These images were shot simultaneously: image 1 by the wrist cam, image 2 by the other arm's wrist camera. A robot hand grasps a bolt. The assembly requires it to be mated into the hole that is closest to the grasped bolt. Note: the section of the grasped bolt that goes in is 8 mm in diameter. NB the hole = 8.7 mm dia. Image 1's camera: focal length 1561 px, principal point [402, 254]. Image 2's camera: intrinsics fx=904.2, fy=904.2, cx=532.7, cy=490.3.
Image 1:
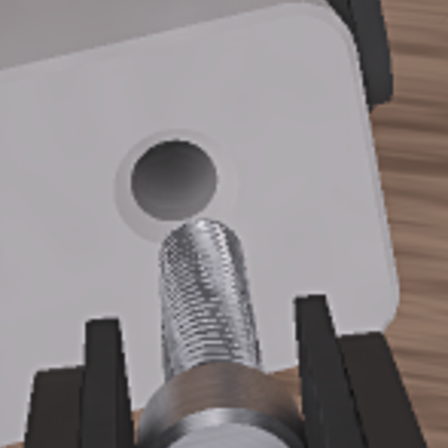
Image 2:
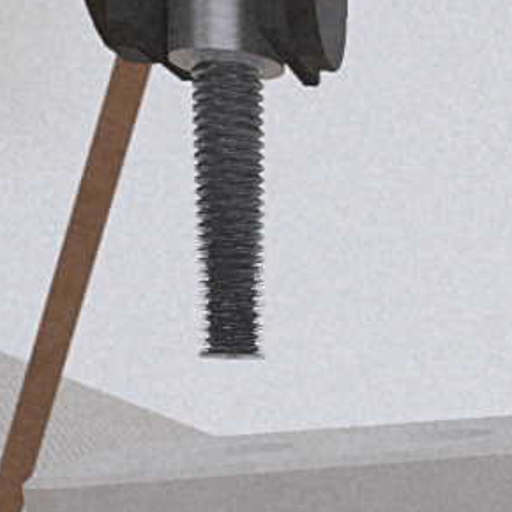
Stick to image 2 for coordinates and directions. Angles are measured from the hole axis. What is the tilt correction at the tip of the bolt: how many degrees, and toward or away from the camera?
2° toward the camera
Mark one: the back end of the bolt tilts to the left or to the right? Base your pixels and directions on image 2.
right
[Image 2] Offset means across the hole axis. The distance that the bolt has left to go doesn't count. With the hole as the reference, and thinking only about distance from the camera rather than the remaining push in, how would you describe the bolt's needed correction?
Closer to the camera
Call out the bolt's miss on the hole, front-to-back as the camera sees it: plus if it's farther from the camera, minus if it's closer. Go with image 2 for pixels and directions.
+3 mm
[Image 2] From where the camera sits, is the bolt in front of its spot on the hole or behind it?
behind
